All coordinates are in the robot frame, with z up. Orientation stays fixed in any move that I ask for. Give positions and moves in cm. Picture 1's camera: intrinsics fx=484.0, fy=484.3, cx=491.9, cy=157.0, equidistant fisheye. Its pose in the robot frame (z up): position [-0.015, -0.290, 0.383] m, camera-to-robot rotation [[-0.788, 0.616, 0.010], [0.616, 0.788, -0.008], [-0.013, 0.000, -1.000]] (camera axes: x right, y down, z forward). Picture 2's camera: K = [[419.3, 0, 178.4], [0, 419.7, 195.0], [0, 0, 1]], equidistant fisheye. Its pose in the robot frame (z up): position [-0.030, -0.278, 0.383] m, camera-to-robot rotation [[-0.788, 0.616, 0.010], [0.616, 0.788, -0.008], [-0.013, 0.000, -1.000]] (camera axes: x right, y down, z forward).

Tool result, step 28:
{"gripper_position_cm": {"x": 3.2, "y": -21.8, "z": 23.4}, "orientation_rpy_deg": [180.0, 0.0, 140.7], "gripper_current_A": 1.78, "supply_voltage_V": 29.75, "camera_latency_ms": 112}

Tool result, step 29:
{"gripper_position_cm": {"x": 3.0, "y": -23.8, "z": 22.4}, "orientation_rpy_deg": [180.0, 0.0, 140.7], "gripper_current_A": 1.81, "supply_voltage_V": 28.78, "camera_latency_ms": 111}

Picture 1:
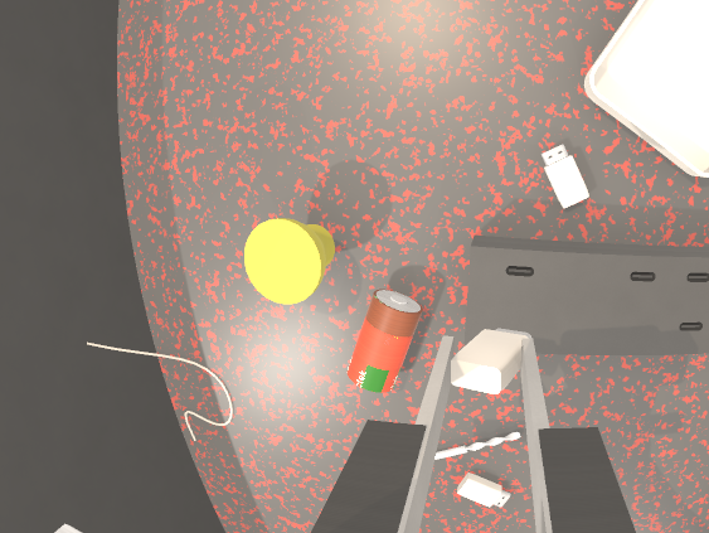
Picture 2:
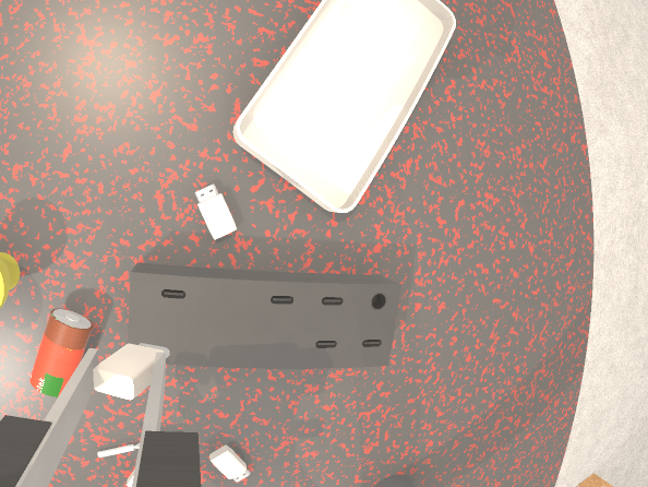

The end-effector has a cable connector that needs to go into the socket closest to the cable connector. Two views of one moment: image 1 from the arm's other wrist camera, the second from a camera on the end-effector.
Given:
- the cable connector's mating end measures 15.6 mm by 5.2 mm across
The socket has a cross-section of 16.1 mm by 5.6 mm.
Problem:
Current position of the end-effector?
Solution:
{"x": 3.0, "y": -23.8, "z": 22.4}
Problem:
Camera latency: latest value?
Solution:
111 ms
